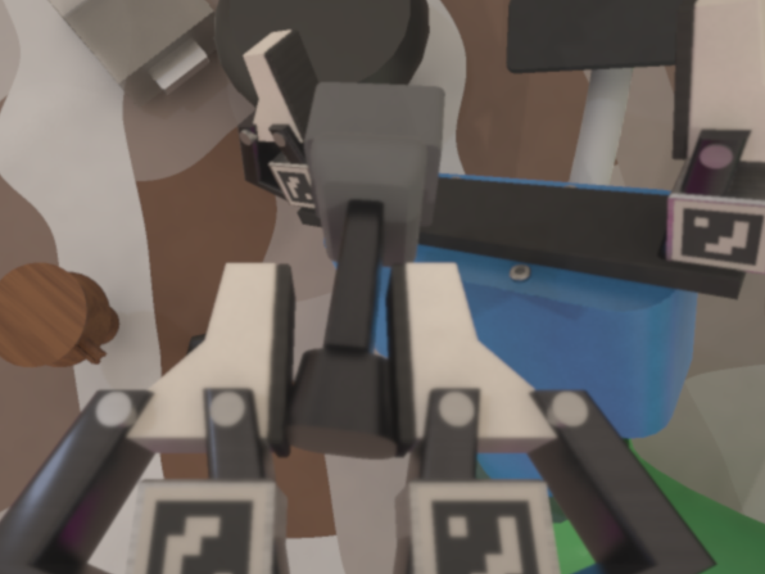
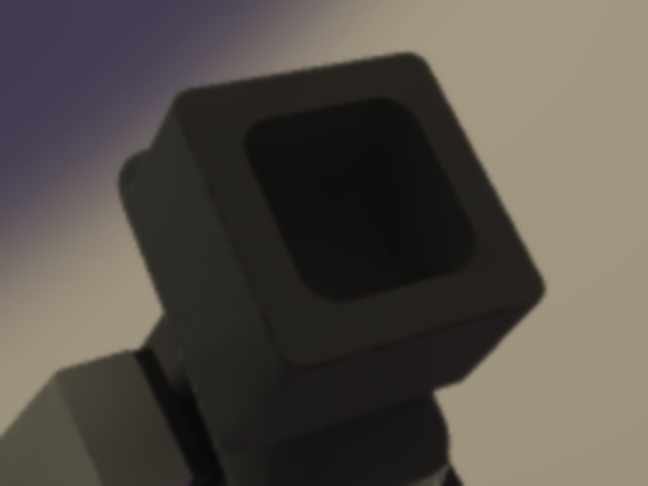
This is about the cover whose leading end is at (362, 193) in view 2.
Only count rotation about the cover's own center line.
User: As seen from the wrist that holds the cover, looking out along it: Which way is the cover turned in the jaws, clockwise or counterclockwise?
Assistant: Counterclockwise

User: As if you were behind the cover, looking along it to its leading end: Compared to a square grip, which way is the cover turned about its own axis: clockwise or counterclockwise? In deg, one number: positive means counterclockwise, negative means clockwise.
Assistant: 4.1

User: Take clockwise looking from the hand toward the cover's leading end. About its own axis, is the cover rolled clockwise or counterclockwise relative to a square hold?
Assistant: Counterclockwise
